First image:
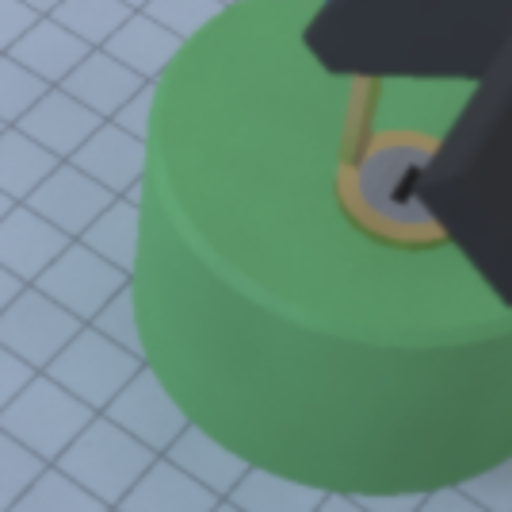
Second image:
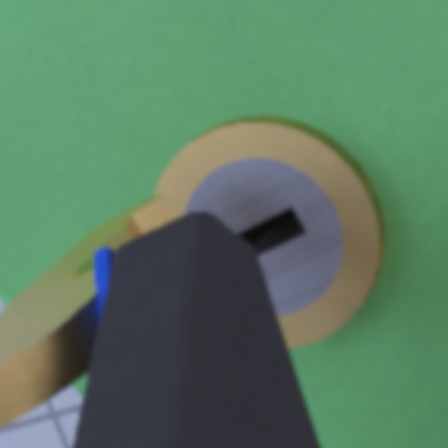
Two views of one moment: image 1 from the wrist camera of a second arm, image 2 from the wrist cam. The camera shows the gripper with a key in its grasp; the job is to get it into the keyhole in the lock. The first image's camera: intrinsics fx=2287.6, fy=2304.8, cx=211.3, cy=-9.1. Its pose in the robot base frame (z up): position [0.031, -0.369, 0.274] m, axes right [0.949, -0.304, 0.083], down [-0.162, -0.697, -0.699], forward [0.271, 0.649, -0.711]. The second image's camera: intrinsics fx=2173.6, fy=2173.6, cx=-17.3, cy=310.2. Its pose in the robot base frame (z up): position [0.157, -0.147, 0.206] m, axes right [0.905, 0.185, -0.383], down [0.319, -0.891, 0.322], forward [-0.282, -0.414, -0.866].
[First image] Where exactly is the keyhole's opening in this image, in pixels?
(407,184)

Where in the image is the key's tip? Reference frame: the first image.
(352,162)

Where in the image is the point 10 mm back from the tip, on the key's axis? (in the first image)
(364,106)

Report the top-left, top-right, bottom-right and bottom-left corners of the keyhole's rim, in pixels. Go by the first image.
(410,163), (427,170), (405,206), (388,198)

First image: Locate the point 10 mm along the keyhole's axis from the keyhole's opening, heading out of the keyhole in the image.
(419,132)

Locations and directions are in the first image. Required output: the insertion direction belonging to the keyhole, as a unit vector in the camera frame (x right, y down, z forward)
[-0.08, 0.70, 0.71]

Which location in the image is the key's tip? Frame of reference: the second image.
(147,212)

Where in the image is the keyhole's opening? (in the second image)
(261,237)

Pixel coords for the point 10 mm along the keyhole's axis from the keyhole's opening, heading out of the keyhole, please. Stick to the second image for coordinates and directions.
(223,279)

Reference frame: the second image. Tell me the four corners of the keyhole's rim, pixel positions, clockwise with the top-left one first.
(216,243), (292,205), (307,232), (231,269)

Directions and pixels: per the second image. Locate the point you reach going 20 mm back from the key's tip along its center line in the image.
(60,293)

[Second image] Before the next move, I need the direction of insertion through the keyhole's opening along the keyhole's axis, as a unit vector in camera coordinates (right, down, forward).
[0.38, -0.32, 0.87]

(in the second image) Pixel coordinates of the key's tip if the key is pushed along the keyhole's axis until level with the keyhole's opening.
(169,193)

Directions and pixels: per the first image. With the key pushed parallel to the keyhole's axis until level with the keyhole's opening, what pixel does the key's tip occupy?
(347,189)

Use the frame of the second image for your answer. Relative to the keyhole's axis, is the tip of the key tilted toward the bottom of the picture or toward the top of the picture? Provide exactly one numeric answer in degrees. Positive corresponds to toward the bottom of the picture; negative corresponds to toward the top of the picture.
+1

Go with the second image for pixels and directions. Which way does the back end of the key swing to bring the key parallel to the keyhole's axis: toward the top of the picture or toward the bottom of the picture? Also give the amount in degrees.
down, 1°

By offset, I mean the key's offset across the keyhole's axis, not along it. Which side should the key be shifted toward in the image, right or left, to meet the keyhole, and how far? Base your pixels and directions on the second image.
Right, 7.4 mm

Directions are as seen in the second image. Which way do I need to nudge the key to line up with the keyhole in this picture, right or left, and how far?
Right, 7.4 mm

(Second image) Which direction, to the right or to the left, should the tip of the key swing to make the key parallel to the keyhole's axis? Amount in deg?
right, 2°

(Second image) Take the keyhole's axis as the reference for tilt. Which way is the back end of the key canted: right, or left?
It's canted right.

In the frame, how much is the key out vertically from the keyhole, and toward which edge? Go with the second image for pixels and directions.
2.6 mm, toward the top edge

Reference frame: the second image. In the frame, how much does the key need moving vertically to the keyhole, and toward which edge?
2.6 mm, toward the bottom edge

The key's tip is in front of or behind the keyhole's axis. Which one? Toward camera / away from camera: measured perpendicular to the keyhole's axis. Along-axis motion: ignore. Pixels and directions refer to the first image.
in front

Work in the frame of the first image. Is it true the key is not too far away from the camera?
Yes
